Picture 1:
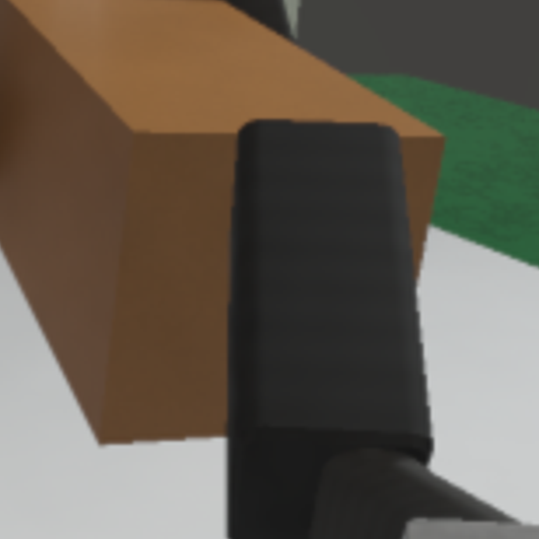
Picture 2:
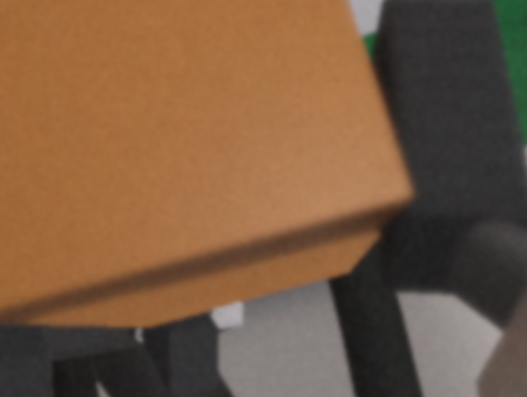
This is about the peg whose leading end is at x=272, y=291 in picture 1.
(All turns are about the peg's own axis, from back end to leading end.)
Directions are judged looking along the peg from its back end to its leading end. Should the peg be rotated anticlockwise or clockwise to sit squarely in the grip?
Clockwise
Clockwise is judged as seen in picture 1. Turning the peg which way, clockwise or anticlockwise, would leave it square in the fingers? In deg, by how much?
17° anticlockwise
